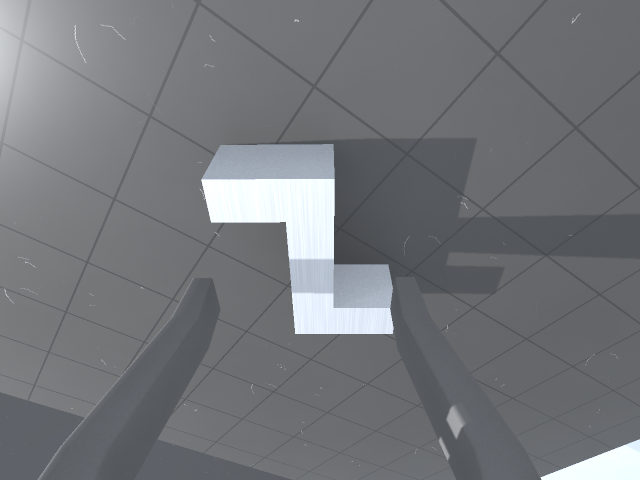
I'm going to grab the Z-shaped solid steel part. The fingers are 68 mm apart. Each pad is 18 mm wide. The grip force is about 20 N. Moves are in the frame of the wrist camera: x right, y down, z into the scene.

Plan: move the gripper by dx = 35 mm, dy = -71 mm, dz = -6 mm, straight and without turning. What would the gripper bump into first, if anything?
The Z-shaped solid steel part
